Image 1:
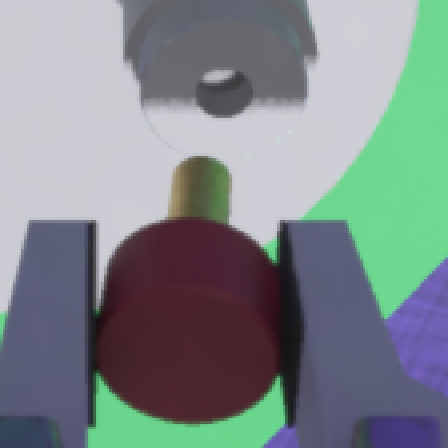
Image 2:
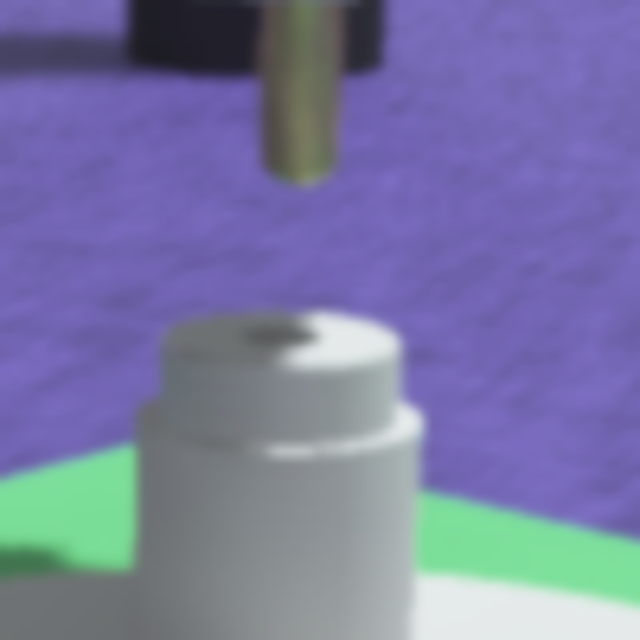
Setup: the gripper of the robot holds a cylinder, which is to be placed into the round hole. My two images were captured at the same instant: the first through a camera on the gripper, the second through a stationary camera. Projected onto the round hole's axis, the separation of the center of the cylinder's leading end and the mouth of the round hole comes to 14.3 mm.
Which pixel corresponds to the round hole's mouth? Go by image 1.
x=224, y=94

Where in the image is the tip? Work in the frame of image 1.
x=202, y=174

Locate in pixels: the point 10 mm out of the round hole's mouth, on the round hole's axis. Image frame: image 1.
x=230, y=141

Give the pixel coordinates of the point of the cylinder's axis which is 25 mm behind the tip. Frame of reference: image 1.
x=188, y=325

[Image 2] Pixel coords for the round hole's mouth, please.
x=280, y=336

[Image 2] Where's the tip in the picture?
x=299, y=176

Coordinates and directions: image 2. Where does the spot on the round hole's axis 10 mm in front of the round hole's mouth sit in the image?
x=283, y=219

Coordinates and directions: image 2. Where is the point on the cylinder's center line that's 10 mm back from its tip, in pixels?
x=301, y=58

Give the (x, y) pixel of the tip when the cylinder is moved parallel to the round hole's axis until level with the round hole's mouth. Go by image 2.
x=294, y=346

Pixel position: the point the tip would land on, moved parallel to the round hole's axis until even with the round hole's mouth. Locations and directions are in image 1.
x=195, y=105

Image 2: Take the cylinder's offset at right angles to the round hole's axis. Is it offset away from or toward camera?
Toward

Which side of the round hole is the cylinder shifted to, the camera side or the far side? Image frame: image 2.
The camera side, 3 mm.

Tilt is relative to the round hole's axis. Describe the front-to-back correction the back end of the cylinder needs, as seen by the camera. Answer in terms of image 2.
Leaning away from the camera

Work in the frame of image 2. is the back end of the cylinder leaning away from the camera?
no

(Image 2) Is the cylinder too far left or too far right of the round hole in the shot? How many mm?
Right, 1 mm

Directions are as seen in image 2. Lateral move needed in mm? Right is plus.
-1 mm
